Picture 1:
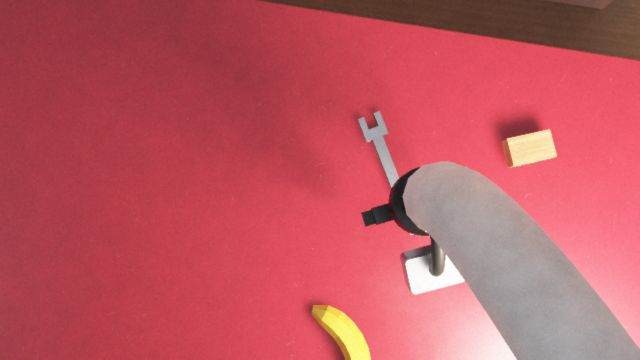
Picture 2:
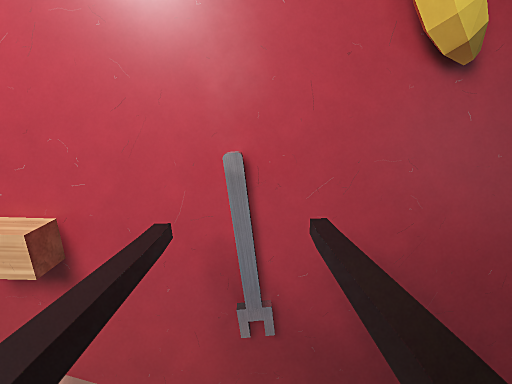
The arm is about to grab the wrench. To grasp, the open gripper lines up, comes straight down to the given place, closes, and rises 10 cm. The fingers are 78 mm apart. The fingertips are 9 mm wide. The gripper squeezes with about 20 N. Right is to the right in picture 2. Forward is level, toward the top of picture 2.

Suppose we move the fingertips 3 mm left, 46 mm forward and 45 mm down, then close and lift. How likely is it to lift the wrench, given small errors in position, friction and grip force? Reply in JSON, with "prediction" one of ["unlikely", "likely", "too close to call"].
{"prediction": "unlikely"}

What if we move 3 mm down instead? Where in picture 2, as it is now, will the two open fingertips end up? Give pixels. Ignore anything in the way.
(173, 228) and (308, 223)

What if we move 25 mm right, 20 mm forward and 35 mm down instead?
(222, 181) and (336, 177)

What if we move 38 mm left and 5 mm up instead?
(98, 235) and (241, 230)
